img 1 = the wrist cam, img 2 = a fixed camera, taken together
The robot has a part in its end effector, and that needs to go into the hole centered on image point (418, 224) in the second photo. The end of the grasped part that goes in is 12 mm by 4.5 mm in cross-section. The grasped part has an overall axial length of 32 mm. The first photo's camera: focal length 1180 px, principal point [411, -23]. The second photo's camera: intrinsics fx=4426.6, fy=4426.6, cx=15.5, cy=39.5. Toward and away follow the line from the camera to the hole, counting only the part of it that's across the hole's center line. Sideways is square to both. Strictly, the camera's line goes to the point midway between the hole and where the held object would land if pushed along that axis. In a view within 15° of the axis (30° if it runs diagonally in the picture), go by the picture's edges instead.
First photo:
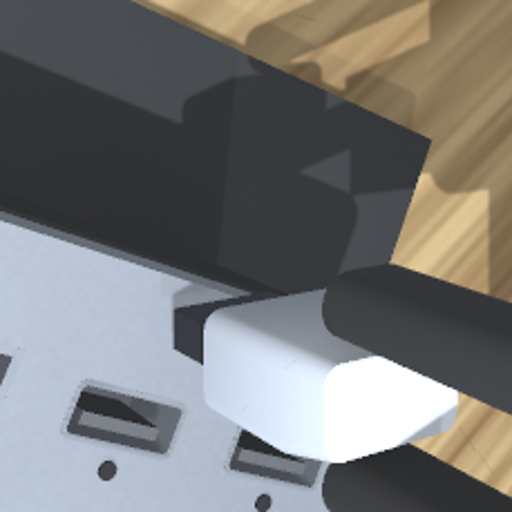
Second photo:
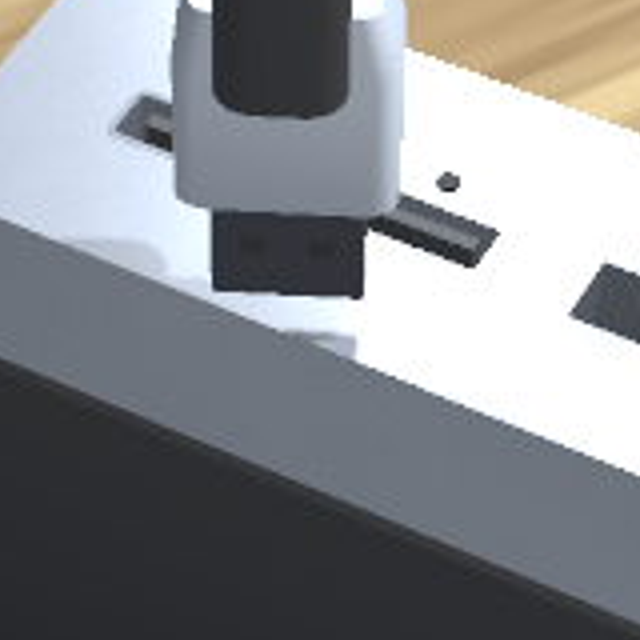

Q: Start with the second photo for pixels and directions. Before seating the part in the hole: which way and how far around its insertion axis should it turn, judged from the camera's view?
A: clockwise 24°
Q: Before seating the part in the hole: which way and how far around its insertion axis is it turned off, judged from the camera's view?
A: counterclockwise 24°
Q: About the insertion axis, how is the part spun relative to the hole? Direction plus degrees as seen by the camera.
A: CCW 24°
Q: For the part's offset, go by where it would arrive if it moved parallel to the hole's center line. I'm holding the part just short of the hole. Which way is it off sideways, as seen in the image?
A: Left.
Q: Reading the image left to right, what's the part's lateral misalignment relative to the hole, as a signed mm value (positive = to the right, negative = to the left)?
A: -10 mm
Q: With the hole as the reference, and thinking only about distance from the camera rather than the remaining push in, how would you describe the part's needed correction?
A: Further from the camera
